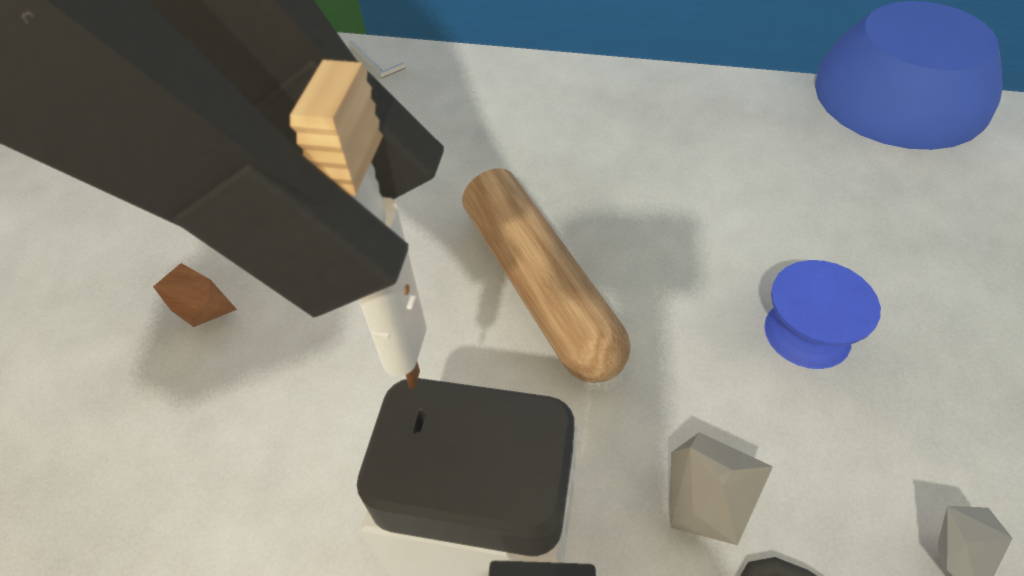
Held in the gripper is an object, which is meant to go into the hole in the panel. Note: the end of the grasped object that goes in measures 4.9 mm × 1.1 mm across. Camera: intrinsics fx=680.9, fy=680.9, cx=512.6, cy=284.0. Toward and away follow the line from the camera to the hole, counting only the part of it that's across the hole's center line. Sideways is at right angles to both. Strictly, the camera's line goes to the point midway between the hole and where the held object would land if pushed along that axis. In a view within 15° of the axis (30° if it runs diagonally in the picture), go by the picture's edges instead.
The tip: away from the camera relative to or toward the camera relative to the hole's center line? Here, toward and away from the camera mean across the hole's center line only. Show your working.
Tip at (415, 378), hole at (419, 421)
Gap along the axis ≈ 10.7 mm
Pushed straight in, it lands at (423, 404)
Its miss has a component of 15.1 px away from the camera
Scale that way ≈ 4.14 px/mm
Offset = 15.1 / 4.14 = 3.6 mm
Answer: away
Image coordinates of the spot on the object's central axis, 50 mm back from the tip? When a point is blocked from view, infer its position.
(362, 203)
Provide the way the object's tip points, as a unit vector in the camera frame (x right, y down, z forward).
[0.04, 0.62, 0.79]
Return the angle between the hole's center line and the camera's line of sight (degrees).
28°
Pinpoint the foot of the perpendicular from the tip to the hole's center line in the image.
(411, 396)
